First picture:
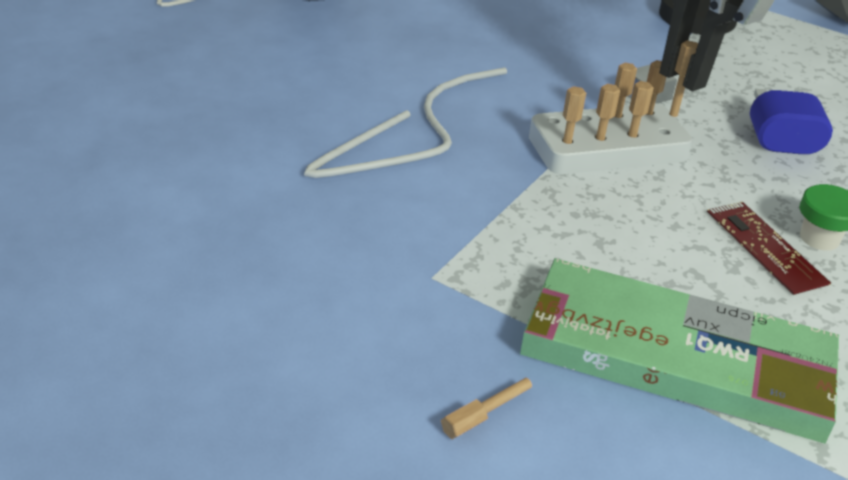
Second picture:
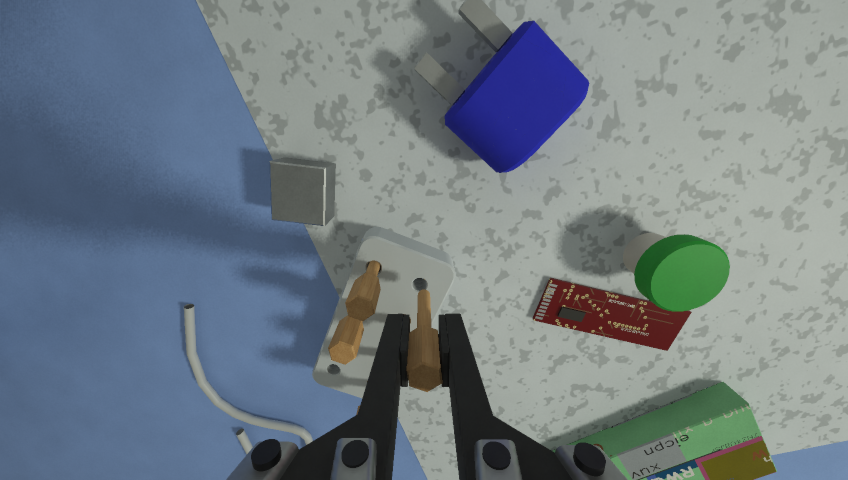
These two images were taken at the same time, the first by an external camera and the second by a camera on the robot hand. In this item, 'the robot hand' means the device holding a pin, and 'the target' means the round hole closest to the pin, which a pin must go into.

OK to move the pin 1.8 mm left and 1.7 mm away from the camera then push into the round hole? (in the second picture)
Yes. It's already straight, so go ahead.
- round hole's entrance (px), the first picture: (664, 131)
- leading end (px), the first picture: (673, 114)
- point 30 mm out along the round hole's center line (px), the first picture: (676, 84)
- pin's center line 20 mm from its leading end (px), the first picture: (681, 82)
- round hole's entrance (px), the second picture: (419, 284)
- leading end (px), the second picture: (423, 295)
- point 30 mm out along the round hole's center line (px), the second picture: (418, 328)
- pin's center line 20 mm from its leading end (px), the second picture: (424, 325)
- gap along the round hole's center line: 11.2 mm
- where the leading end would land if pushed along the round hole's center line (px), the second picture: (423, 281)
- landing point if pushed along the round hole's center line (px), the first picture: (669, 131)
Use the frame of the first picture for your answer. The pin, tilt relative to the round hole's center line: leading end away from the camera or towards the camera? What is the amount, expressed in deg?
0°
